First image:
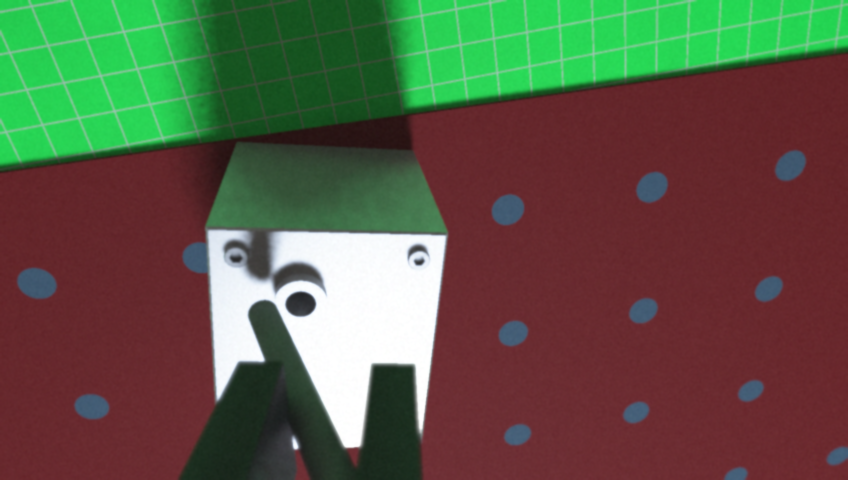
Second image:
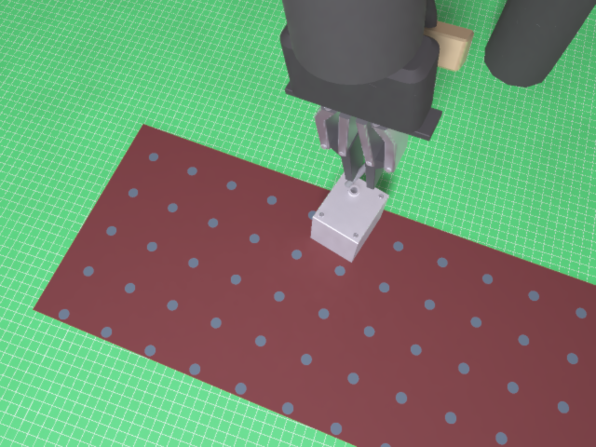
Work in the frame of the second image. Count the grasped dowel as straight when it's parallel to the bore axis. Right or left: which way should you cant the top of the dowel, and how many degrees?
Left, 16 degrees
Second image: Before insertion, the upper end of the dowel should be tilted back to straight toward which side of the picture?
Left
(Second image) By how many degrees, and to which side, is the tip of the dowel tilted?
16° to the left
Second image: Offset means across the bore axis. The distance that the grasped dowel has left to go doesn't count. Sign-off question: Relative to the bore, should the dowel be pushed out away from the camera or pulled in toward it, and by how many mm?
In toward the camera, 2.2 mm
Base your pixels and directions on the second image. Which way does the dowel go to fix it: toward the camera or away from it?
Toward the camera, 2.2 mm.
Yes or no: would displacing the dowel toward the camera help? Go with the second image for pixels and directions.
Yes
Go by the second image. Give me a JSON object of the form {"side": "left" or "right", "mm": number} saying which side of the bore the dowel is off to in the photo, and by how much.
{"side": "left", "mm": 6.6}
